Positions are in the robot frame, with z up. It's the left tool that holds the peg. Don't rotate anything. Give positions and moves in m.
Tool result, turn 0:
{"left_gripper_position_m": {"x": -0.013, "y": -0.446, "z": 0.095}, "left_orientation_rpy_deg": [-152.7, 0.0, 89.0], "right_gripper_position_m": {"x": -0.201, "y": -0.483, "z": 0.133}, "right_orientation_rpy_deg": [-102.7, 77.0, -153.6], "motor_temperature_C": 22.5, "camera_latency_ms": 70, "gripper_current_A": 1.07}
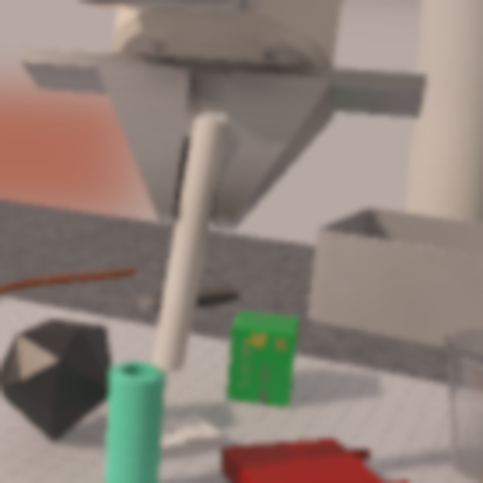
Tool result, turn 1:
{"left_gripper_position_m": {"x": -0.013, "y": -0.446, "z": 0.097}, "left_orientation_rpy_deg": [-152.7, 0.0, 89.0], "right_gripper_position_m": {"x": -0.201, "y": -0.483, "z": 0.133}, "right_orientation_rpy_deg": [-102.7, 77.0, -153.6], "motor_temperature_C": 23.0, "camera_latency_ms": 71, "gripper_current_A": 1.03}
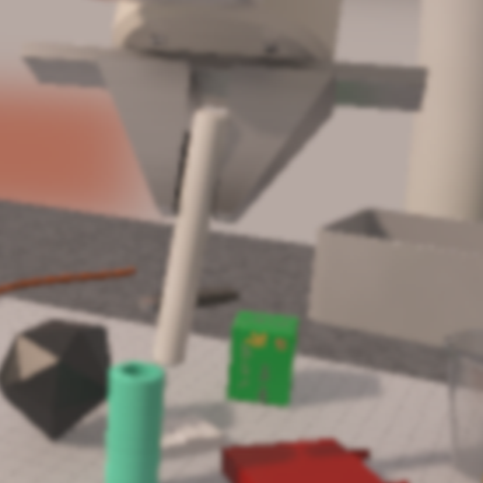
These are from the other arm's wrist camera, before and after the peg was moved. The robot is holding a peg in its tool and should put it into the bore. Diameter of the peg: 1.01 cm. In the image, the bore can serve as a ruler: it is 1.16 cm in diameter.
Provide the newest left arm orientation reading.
[-152.7, 0.0, 89.0]
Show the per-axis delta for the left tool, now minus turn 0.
{"x": 0.000, "y": 0.000, "z": 0.002}
